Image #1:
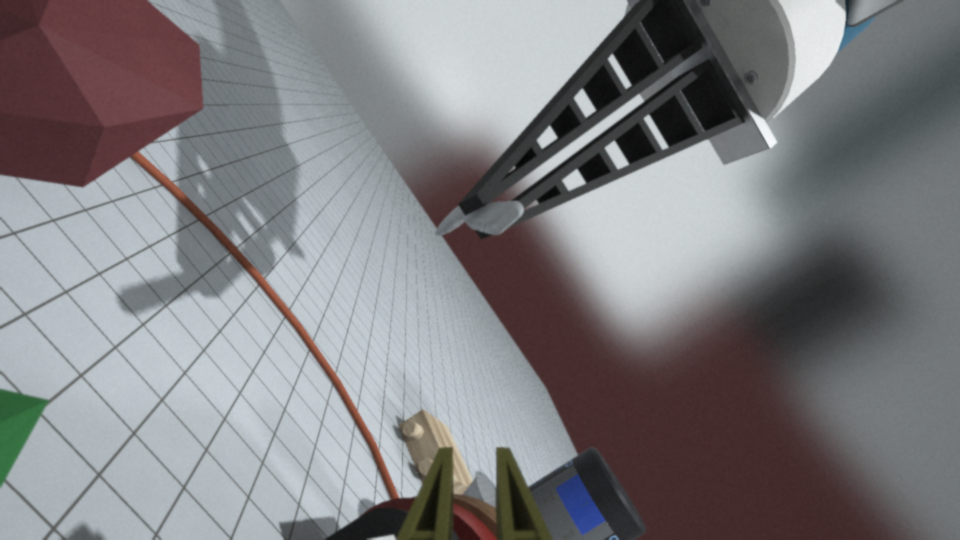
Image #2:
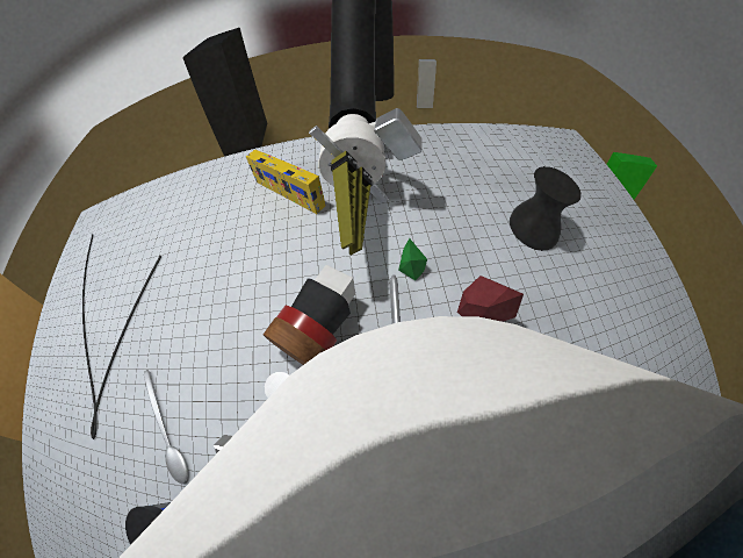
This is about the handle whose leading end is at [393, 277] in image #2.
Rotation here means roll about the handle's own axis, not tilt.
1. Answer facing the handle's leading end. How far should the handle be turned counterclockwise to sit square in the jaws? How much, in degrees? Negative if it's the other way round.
-7

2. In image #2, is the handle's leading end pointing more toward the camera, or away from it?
away

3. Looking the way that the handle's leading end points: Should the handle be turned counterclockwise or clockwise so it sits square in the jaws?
counterclockwise
